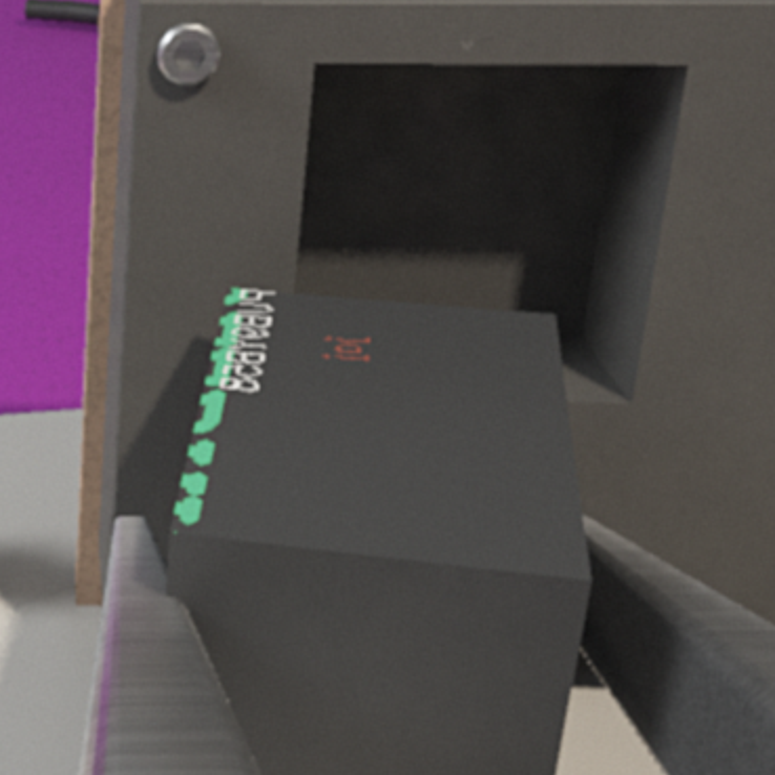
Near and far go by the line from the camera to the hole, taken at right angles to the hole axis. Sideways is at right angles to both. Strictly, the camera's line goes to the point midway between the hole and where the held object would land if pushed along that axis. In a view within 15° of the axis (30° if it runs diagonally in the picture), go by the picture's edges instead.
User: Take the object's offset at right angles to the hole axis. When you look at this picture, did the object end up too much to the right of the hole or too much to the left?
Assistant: left
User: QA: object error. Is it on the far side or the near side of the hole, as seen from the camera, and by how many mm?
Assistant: Far side, 12.8 mm
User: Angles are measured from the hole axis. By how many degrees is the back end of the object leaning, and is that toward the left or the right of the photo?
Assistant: 11°, toward the left.
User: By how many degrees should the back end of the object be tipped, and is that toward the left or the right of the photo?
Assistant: 11°, toward the right.
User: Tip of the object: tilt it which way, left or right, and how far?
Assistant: 11° to the left
